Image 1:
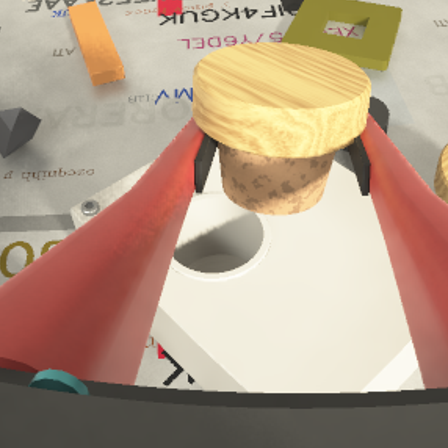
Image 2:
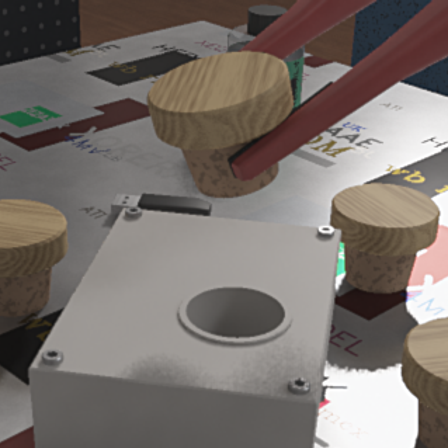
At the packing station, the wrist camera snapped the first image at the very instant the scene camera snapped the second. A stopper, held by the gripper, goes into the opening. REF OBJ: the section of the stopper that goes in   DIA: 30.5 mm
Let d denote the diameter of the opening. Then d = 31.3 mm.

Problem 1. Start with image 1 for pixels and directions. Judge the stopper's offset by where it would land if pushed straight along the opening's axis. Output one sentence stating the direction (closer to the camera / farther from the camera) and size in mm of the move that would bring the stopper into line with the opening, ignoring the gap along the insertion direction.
Move it 14.4 mm farther from the camera.

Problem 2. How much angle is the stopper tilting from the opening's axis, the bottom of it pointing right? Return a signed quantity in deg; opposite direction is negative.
-5.3

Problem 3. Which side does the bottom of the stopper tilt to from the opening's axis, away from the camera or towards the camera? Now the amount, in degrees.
towards, 13.2°
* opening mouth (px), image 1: (214, 233)
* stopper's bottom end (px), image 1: (272, 186)
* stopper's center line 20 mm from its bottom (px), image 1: (279, 117)
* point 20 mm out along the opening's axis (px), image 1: (209, 190)
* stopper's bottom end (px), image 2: (237, 176)
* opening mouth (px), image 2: (235, 311)
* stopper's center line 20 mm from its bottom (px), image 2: (224, 118)
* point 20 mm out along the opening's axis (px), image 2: (237, 254)
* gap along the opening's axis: 35.9 mm
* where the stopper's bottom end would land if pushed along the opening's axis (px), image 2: (233, 276)
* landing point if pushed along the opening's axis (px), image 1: (273, 267)
